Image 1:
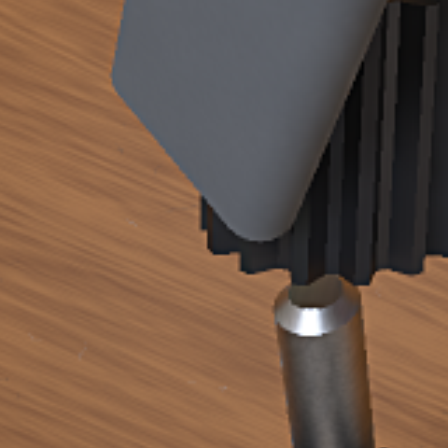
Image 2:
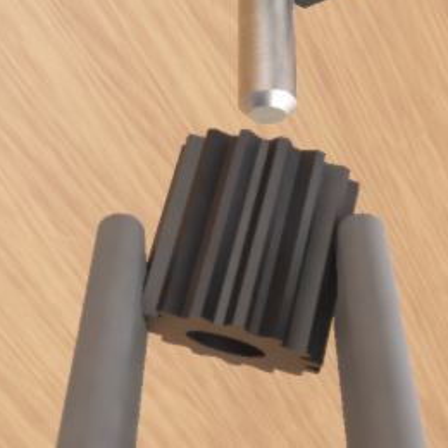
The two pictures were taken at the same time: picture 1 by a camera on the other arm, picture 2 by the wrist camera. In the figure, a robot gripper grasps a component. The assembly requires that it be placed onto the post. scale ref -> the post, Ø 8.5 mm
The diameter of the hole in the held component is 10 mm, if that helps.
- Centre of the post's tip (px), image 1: (316, 290)
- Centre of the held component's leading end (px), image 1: (338, 223)
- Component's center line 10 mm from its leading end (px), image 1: (342, 118)
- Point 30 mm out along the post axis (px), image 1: (284, 21)
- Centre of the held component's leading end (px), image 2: (269, 168)
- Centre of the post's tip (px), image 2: (267, 115)
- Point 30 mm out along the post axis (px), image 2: (271, 327)
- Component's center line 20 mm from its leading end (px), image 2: (231, 319)
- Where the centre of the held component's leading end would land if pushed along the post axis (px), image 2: (268, 98)
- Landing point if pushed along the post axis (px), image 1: (347, 311)

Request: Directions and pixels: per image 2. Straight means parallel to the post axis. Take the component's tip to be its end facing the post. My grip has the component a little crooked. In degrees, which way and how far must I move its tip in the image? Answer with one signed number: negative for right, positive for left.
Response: 14°

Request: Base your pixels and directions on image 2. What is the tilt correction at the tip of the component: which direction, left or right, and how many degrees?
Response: Left, 14°

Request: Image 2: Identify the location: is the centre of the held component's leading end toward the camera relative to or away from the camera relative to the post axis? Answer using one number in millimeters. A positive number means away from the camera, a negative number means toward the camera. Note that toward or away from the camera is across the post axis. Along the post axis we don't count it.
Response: -4

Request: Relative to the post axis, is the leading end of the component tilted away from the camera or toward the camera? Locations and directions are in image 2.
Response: Toward

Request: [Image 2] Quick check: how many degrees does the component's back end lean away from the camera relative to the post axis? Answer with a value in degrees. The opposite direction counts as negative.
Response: 6
